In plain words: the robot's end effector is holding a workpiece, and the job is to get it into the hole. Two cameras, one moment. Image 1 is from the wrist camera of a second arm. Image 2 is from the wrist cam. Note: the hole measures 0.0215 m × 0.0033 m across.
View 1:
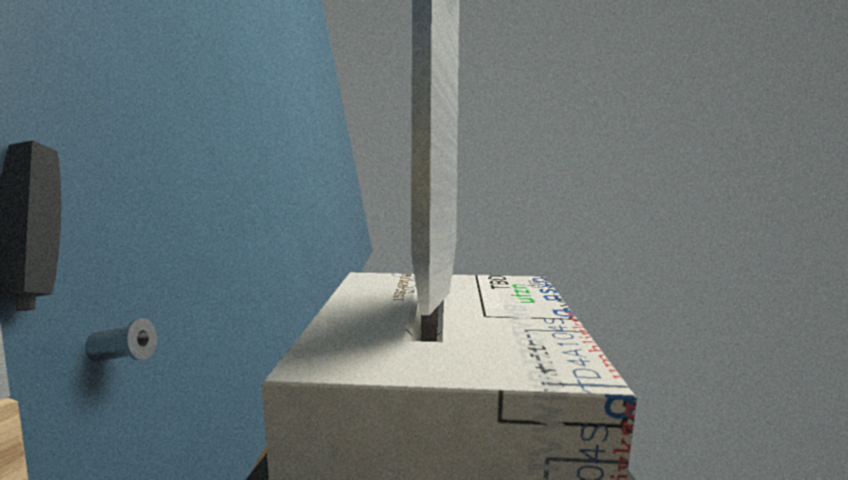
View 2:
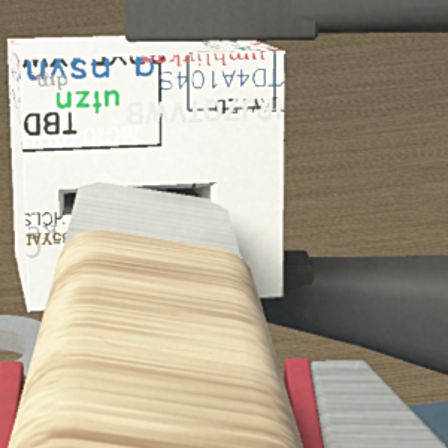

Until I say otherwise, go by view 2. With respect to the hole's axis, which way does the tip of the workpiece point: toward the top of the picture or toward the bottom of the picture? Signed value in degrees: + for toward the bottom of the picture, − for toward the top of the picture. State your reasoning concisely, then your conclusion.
Tip at (152, 194)
50 mm back along its center line: (153, 297)
If it were straight, that would be at (229, 291)
The difference has a component of 4.3 px toward the bottom of the picture
At about 9.27 px/mm, that's 4.3 / 9.27 = 0.5 mm
Its back end leans asin(0.5 / 50) = 1° that way, so its tip points toward the top of the picture
Answer: -1
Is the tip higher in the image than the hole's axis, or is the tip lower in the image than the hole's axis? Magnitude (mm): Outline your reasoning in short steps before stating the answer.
Tip at (152, 194), hole at (138, 202)
Gap along the axis ≈ 1.3 mm
Pushed straight in, it lands at (150, 192)
Its miss has a component of 9.5 px toward the top of the picture
Scale that way ≈ 6.81 px/mm
Offset = 9.5 / 6.81 = 1.4 mm
Answer: 1.4 mm higher
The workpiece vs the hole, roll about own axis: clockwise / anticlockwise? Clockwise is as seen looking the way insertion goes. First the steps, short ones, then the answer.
Across its tip, its midline runs from (98, 185) to (205, 202)
Matched to the hole, that would run from (97, 194) to (206, 193)
So it's rolled about 10° clockwise
Answer: Clockwise
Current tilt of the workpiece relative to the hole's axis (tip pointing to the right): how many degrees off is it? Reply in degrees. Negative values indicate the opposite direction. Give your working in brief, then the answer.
Tip at (152, 194)
50 mm back along its center line: (153, 297)
If it were straight, that would be at (229, 291)
The difference has a component of 74.9 px to the left
At about 9.47 px/mm, that's 74.9 / 9.47 = 7.9 mm
Its back end leans asin(7.9 / 50) = 9° that way, so its tip points to the right
Answer: 9
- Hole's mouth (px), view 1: (427, 306)
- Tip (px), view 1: (436, 302)
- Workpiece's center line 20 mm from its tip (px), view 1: (438, 161)
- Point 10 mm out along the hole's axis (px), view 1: (428, 240)
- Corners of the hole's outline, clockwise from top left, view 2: (63, 194), (212, 187), (212, 209), (64, 216)
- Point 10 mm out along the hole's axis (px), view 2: (149, 217)
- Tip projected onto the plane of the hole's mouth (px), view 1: (436, 311)
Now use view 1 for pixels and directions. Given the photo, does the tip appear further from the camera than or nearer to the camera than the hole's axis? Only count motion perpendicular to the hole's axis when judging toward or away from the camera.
Nearer
